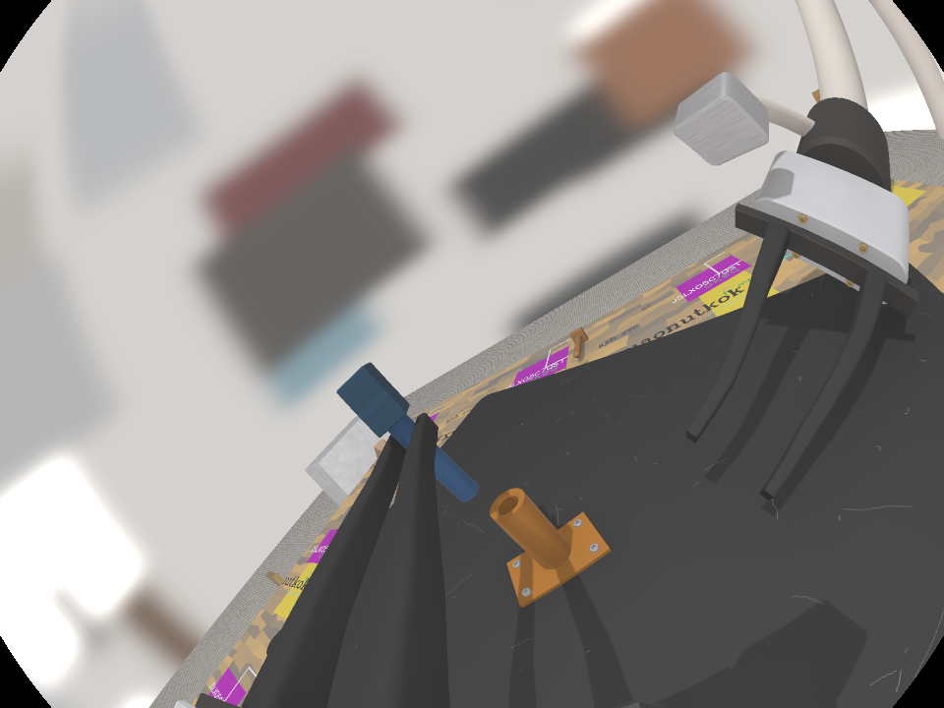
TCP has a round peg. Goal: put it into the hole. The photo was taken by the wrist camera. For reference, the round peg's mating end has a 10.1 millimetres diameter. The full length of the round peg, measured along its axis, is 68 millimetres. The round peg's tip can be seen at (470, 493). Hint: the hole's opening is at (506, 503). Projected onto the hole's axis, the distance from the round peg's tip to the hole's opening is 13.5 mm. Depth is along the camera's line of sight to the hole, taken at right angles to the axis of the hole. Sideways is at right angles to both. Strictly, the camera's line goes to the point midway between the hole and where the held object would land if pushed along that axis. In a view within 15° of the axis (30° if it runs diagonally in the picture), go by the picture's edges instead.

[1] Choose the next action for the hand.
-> Swing the round peg's tail end 4° right and 5° toward the camera, pivoting on its tip. Move the round peg 8.5 mm right and 4.2 mm toward the camera. Then guide it straight in.
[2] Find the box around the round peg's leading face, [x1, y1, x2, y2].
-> [461, 484, 479, 502]
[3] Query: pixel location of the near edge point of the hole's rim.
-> (511, 508)
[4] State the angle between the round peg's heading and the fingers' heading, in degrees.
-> 95
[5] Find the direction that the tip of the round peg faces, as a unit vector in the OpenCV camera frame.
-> [0.66, 0.74, 0.13]
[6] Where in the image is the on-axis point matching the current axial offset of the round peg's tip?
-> (488, 483)
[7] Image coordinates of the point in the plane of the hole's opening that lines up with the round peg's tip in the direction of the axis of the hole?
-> (488, 512)
